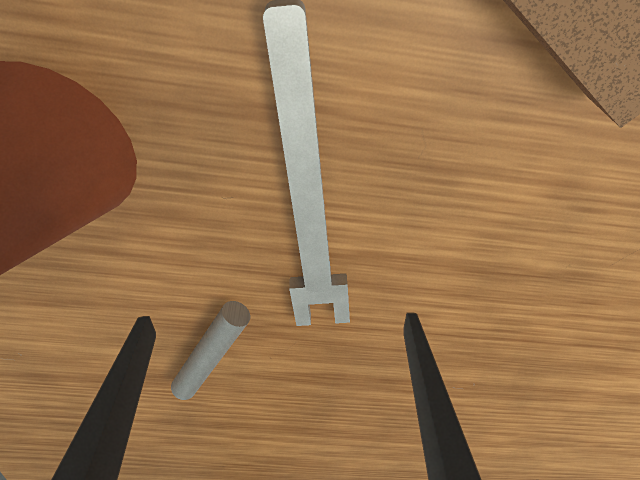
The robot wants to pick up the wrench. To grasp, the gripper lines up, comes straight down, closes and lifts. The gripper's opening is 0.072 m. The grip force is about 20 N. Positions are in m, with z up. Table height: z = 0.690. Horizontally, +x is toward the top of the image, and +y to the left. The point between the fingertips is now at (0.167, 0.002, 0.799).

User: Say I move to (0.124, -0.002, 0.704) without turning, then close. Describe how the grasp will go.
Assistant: The fingers miss it, and close on air.

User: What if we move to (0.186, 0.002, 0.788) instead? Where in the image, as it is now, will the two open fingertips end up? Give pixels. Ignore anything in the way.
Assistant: (145, 250) and (407, 247)

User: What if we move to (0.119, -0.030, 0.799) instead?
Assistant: (273, 406) and (474, 403)

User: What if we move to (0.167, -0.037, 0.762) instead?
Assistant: (292, 236) and (498, 234)
